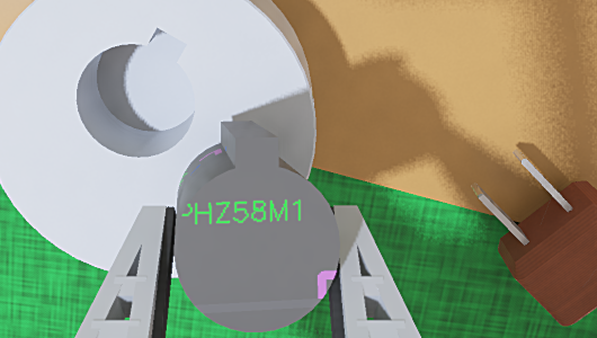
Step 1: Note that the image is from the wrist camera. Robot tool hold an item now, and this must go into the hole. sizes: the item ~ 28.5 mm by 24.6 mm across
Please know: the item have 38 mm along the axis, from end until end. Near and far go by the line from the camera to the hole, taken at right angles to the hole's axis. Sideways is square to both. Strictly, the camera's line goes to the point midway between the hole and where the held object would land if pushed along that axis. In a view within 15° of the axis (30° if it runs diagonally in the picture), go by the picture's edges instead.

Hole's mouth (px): (135, 102)
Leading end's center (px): (237, 200)
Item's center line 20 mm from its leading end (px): (246, 221)
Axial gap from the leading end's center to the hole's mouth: 8.1 mm
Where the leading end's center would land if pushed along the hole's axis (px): (239, 183)
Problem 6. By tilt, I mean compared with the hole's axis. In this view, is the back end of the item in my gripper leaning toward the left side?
No
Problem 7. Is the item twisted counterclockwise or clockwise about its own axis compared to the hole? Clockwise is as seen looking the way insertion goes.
Counterclockwise
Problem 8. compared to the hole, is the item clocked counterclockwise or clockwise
counterclockwise
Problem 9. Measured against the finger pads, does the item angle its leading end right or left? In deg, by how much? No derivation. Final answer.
7° left
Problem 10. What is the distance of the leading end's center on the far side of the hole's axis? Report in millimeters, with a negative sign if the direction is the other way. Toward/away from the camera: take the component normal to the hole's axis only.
9.4
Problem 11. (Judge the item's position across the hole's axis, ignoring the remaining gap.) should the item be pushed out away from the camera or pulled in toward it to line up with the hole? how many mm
pulled in toward the camera, 9.4 mm
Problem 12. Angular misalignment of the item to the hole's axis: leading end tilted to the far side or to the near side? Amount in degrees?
19° to the far side
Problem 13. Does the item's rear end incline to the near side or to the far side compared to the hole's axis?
Near side
